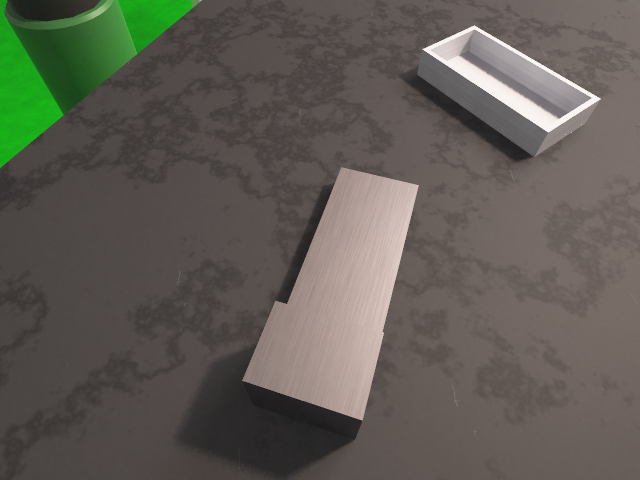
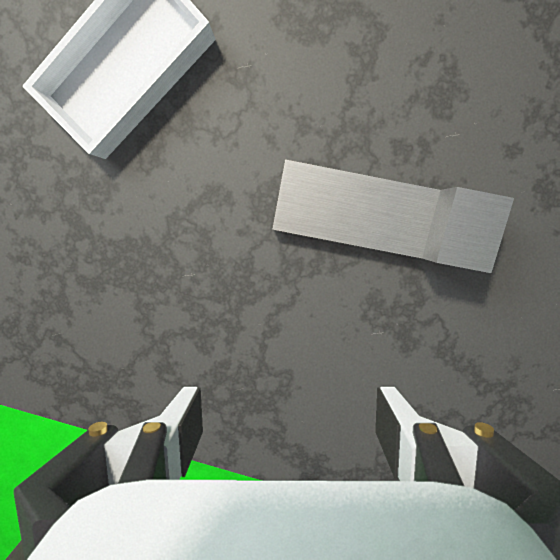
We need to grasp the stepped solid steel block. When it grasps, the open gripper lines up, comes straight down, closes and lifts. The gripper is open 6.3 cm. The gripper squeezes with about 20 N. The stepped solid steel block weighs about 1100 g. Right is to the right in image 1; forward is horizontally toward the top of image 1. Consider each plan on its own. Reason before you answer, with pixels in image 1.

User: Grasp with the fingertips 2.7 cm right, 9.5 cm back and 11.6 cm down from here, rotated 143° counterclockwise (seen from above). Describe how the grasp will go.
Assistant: Open fingertips: (220, 344) and (321, 254)
Their height above the table: 3.1 cm
Way in: clear.
The fingers overlap it by 0.7 cm from their tips.
They meet a corner or a slope.
That's too steep for friction to hold.
Answer: It slips out as the fingers close.

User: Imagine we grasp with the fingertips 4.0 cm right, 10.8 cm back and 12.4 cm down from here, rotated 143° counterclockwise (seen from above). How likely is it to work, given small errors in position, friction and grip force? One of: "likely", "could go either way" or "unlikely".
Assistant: Open fingertips: (251, 381) and (349, 286)
Their height above the table: 2.3 cm
Way in: a finger hits the stepped solid steel block at (260, 386).
Answer: unlikely
